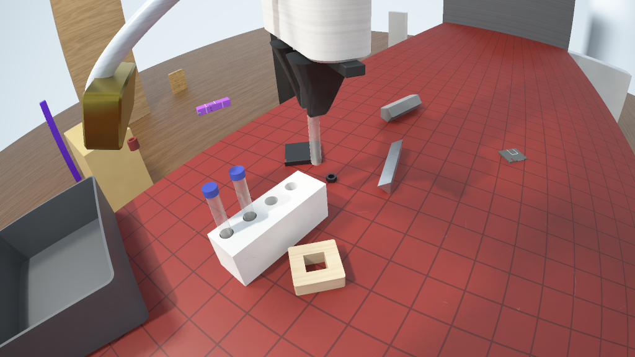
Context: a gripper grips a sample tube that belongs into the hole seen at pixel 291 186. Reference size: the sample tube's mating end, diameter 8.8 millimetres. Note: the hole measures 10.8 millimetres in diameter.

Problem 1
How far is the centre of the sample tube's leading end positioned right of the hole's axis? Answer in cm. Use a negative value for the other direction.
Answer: 2.28

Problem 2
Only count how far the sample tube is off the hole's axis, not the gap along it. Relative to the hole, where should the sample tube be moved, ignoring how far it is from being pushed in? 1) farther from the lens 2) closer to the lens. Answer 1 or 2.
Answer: 2

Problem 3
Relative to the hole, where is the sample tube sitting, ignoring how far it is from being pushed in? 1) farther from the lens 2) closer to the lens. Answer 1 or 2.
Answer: 1
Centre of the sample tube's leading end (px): (316, 164)
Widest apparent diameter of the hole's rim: 13 px
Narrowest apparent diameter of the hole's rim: 8 px
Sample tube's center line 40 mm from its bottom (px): (313, 122)
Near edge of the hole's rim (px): (291, 190)
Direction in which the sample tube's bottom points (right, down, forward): [0.05, 0.77, 0.64]
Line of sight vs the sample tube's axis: 52.8 degrees
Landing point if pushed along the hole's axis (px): (317, 173)
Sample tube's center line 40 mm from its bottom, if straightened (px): (312, 121)
